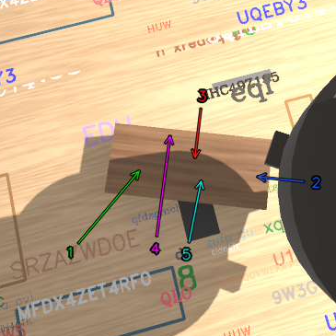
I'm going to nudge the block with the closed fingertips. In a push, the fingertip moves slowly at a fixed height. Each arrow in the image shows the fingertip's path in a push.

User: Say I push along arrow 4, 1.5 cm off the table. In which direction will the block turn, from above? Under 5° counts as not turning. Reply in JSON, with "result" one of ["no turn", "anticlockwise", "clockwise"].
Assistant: {"result": "clockwise"}
